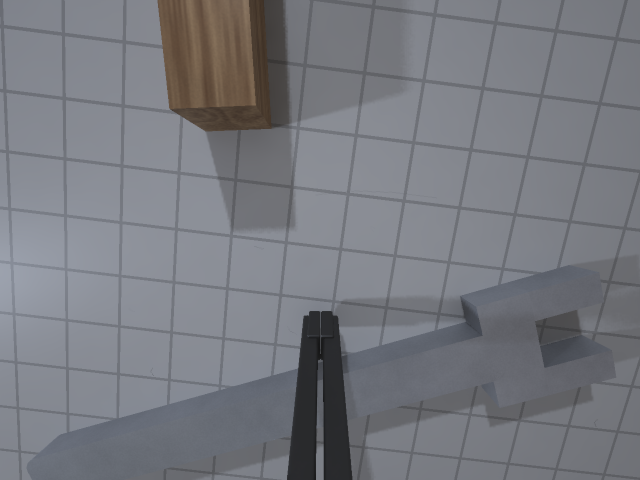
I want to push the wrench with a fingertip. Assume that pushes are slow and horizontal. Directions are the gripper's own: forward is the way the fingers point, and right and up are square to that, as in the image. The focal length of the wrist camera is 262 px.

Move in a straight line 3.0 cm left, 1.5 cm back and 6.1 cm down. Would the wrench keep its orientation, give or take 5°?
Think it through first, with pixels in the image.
The push goes from [320, 322] to [263, 435].
In the image, it goes mostly down.
The center of mass is at [331, 390].
The push's line passes left of the center of mass.
Pushing down, left of the center of mass, turns it counterclockwise.
Answer: No.
